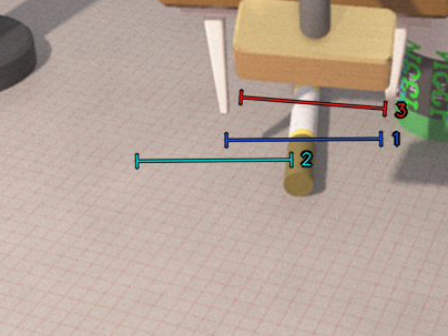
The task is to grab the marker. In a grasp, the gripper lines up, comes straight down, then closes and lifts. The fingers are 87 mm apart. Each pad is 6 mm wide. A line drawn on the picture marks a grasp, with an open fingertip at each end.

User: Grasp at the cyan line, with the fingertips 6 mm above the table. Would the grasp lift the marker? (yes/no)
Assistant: no
